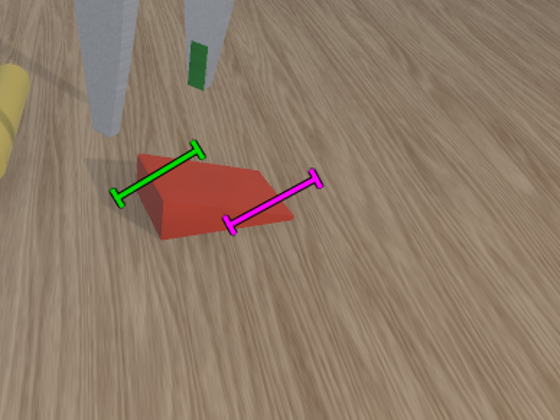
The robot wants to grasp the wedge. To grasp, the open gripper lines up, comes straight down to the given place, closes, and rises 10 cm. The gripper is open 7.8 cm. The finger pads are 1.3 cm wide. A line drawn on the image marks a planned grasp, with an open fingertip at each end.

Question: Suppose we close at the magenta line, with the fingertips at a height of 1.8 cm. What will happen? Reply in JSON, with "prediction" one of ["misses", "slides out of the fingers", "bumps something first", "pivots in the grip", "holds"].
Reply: {"prediction": "misses"}
